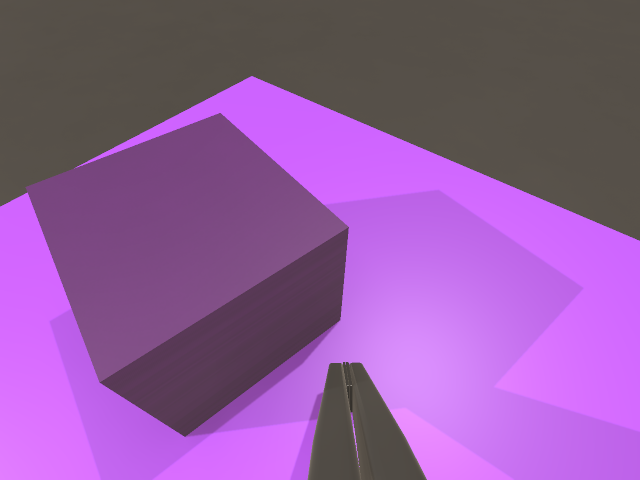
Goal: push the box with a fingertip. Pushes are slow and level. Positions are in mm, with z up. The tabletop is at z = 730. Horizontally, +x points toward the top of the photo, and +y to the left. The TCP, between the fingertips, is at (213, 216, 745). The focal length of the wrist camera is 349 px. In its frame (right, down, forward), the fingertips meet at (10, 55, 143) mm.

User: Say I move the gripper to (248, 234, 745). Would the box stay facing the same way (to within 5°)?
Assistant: No.

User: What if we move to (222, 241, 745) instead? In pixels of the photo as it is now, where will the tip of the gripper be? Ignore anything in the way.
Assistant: (287, 351)

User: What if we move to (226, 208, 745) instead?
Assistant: (363, 342)
